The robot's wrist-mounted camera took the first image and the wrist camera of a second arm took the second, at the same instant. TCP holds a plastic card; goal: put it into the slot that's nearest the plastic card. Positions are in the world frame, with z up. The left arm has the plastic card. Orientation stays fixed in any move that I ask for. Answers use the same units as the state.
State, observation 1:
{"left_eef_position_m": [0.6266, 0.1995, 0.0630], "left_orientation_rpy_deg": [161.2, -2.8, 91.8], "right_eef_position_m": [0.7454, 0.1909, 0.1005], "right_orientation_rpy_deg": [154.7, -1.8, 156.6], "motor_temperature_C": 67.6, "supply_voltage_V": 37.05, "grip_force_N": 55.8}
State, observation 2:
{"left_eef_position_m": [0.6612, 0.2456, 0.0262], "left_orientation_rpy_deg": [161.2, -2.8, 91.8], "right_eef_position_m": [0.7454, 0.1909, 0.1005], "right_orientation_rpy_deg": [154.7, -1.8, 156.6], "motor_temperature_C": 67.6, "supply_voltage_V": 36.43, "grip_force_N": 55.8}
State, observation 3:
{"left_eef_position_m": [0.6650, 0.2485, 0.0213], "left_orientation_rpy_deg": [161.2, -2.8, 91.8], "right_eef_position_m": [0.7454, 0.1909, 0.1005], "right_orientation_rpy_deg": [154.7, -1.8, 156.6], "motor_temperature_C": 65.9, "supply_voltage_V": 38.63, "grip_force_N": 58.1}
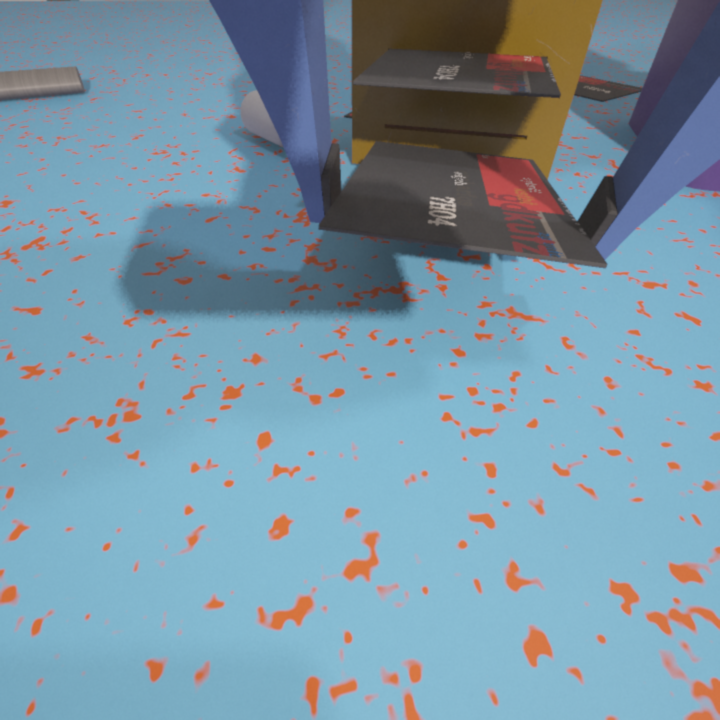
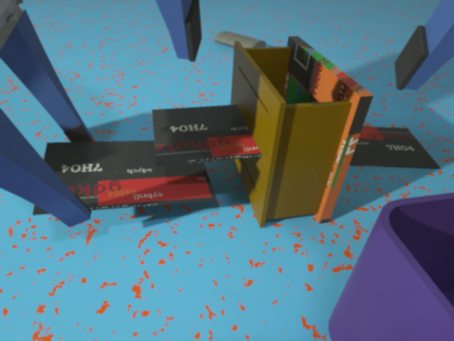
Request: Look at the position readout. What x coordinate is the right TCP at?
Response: 0.7454
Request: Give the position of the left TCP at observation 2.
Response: [0.6612, 0.2456, 0.0262]
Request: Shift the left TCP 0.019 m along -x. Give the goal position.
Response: [0.6460, 0.2485, 0.0213]
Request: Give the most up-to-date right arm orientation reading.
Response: [154.7, -1.8, 156.6]
